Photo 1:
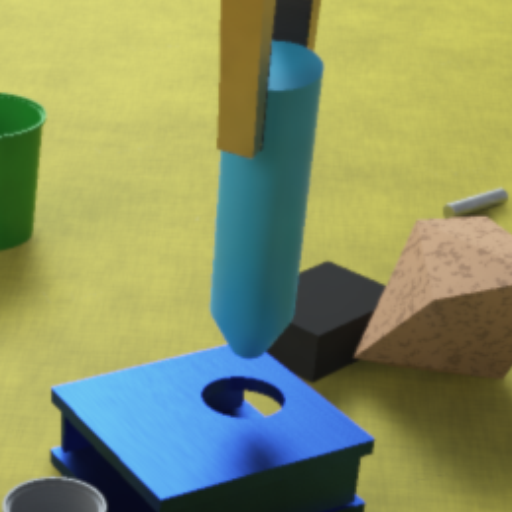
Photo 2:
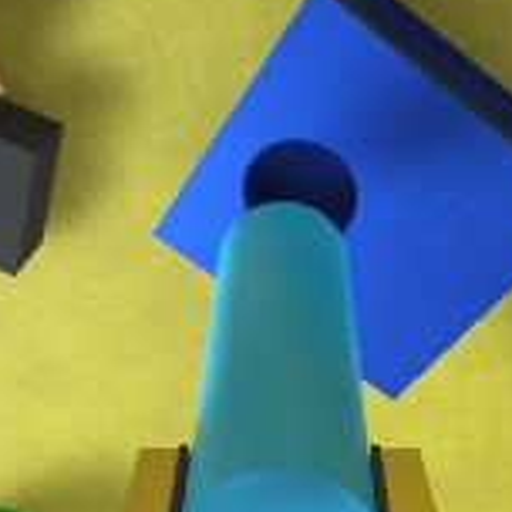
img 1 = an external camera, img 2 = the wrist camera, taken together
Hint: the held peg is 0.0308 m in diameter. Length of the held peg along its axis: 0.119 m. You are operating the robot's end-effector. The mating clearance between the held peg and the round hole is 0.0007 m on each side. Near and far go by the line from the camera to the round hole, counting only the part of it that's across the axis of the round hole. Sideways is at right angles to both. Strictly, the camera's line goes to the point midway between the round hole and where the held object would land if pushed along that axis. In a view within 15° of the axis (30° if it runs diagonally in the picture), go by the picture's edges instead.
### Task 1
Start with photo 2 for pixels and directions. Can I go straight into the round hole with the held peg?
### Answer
Not yet. Tilt the held peg's rear end 8.7° to the left and 7.8° further from the camera, pivoting on its tip. Then guide it straight in.
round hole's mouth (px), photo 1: (243, 397)
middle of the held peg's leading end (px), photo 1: (248, 347)
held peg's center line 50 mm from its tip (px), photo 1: (258, 239)
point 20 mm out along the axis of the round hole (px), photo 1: (247, 351)
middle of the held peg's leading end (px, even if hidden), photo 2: (284, 231)
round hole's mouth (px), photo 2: (299, 195)
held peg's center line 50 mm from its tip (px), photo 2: (282, 327)
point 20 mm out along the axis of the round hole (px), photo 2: (285, 229)
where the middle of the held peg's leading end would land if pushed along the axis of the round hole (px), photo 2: (299, 194)
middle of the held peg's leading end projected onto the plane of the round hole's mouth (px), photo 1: (243, 397)
